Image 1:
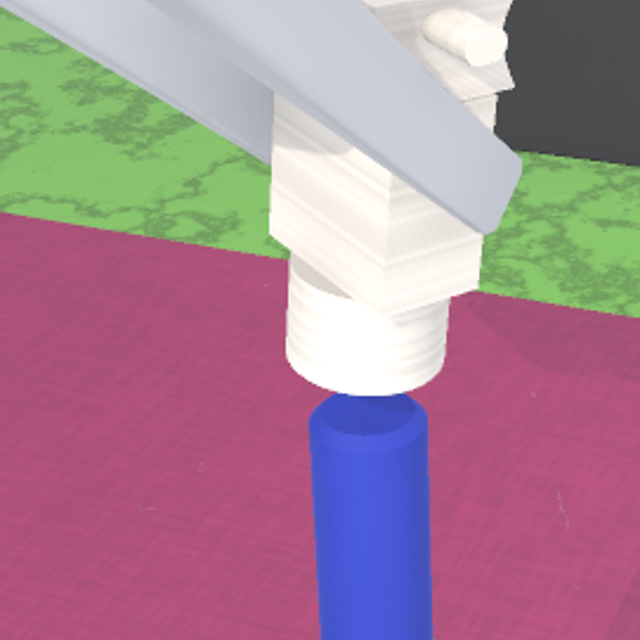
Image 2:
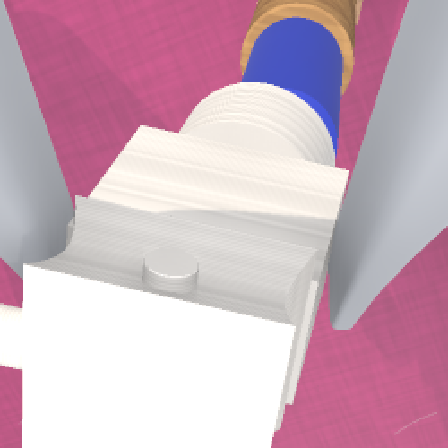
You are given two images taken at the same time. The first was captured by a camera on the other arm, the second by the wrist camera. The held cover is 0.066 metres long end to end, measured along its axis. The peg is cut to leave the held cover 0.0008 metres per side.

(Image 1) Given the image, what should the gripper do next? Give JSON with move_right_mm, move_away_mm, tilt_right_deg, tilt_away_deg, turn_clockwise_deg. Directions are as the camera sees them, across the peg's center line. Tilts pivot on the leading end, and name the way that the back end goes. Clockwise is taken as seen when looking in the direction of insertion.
{"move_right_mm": 0.1, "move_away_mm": 3.9, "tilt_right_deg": -5, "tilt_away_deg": 2, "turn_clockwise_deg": 0}

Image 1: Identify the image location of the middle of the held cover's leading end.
(365, 353)

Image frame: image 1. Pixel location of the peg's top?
(367, 409)

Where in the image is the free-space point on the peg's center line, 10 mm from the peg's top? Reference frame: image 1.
(365, 356)

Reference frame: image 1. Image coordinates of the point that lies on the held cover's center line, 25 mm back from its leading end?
(374, 213)

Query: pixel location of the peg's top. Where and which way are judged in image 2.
(279, 148)

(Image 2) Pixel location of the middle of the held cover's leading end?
(256, 160)

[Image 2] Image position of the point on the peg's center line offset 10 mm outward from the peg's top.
(275, 170)

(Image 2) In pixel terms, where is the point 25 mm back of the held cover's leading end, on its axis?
(224, 230)

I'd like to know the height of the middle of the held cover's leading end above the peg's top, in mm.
12.8

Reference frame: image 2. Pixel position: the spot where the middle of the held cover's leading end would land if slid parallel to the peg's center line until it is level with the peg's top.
(263, 132)

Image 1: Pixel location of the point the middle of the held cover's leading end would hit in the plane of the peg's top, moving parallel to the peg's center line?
(367, 422)

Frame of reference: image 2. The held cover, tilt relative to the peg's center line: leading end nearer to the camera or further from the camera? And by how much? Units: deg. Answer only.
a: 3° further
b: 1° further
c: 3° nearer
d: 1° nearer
c

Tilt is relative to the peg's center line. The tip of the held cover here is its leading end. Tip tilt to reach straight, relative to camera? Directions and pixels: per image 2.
3° away from the camera.

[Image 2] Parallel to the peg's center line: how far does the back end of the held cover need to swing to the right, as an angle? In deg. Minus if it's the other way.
5
